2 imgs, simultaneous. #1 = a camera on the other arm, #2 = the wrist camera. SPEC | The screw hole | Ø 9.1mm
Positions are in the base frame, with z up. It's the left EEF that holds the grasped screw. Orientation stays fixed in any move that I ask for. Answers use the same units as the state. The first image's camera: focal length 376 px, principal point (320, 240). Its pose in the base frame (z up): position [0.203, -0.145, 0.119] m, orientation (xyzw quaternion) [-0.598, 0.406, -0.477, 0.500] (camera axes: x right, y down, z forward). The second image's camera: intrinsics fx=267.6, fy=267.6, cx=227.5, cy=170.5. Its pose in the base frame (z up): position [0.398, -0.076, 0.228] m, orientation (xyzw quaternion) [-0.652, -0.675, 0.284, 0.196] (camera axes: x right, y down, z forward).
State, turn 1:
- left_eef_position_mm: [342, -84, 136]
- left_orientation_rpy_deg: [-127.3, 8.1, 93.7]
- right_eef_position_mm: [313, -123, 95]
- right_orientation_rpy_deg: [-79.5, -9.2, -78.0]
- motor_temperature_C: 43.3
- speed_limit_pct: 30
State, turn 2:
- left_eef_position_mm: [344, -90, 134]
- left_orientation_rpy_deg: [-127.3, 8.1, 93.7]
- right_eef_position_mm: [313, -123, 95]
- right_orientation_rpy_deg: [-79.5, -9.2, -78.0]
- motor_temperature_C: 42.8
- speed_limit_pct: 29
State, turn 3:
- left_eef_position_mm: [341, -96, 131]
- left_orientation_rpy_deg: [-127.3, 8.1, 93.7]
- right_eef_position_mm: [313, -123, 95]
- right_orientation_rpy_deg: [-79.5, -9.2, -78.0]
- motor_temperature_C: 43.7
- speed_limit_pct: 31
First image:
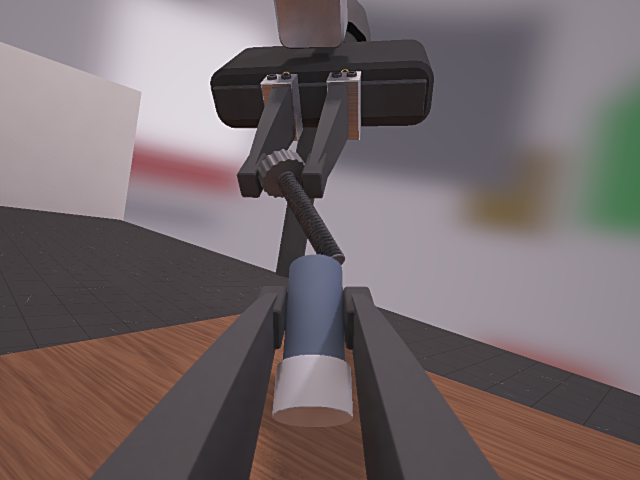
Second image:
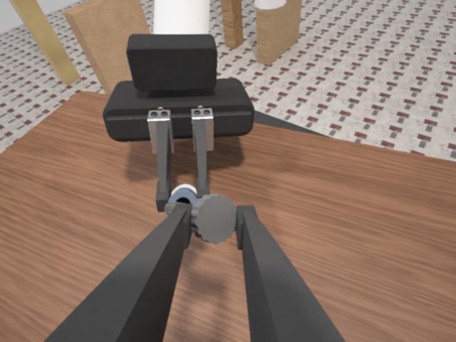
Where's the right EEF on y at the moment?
-123 mm

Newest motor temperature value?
43.7 C
